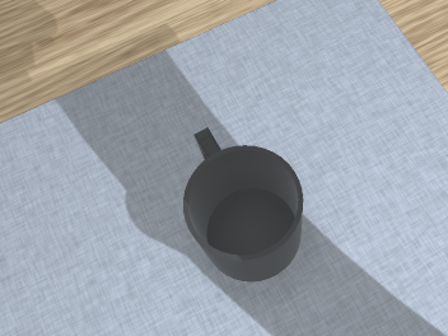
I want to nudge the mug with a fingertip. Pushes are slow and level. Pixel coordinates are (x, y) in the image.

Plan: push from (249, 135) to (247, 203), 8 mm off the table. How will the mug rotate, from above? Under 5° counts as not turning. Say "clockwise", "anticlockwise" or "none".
none
